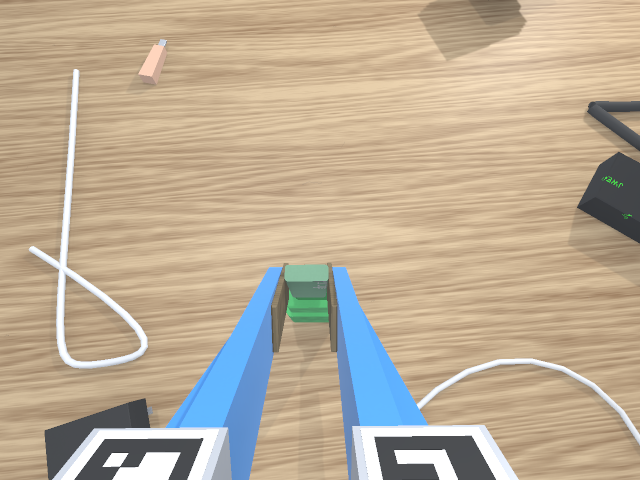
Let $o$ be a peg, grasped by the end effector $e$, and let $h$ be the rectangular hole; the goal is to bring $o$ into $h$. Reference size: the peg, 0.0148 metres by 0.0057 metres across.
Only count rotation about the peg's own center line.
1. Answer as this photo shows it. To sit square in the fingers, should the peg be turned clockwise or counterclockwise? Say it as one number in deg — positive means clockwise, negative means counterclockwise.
0
